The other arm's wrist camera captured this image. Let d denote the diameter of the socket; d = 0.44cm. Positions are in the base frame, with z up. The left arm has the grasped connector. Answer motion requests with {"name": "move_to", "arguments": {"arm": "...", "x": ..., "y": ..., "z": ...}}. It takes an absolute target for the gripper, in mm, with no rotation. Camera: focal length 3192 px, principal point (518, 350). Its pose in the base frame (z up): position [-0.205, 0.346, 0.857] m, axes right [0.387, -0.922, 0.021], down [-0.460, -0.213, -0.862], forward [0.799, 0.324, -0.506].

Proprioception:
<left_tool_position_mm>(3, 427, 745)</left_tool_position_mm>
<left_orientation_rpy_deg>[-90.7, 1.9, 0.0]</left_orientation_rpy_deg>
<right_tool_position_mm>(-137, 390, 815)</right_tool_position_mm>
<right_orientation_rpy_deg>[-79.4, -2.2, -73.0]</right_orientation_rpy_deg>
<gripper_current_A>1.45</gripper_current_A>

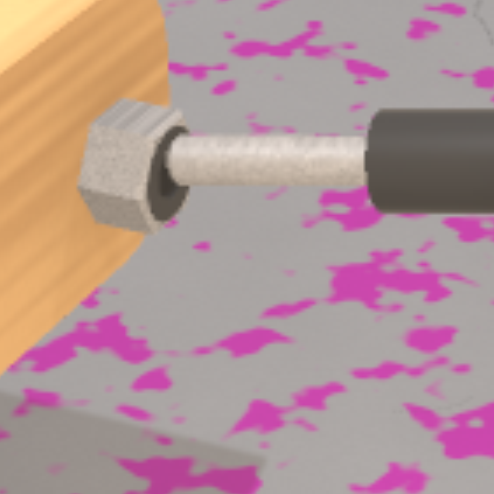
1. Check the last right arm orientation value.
[-79.4, -2.2, -73.0]
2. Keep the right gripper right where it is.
{"name": "move_to", "arguments": {"arm": "right", "x": -137, "y": 390, "z": 815}}
